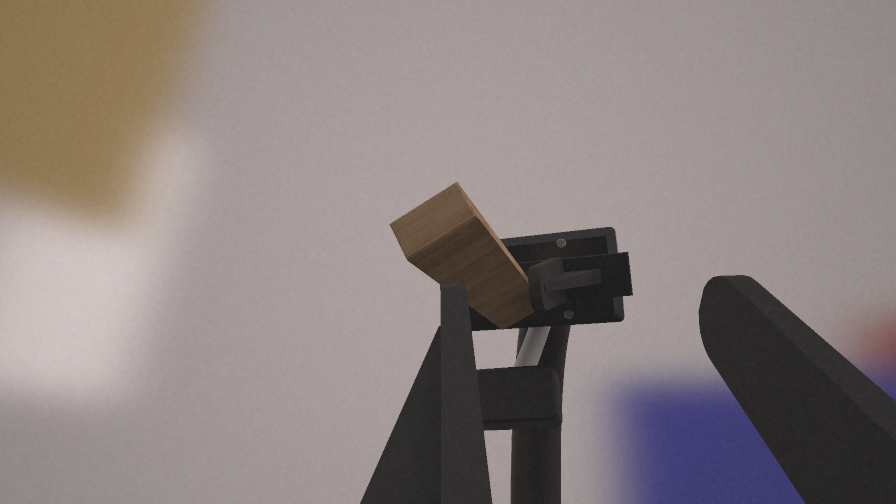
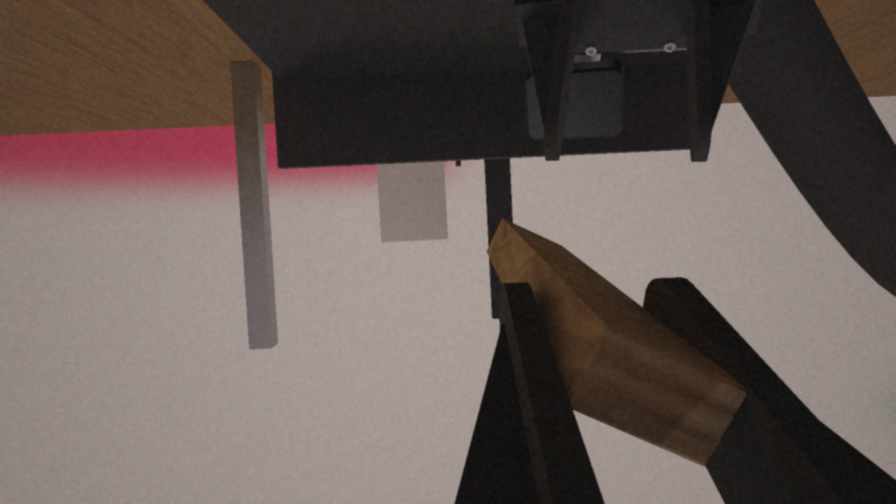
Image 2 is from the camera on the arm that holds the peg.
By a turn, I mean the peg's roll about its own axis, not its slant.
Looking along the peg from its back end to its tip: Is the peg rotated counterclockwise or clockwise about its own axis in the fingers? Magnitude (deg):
26.5° clockwise
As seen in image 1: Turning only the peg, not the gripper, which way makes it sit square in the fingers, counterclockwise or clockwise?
Clockwise
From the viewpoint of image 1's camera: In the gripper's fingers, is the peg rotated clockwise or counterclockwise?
Counterclockwise
